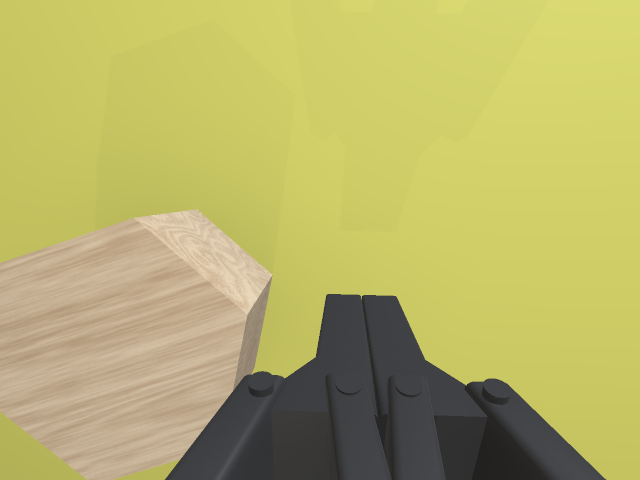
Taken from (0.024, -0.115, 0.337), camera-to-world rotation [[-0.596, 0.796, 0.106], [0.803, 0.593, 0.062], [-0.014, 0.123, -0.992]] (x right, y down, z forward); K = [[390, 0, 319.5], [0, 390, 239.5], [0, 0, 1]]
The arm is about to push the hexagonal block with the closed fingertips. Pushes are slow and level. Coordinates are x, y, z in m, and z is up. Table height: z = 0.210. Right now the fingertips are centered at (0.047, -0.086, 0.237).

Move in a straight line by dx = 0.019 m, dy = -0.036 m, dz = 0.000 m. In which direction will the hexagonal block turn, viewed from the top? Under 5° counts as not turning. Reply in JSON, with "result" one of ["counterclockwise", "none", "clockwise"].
{"result": "counterclockwise"}

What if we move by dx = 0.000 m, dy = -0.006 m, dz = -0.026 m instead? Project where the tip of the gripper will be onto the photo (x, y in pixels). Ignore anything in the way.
(339, 289)

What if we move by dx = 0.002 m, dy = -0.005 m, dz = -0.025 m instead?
(336, 298)
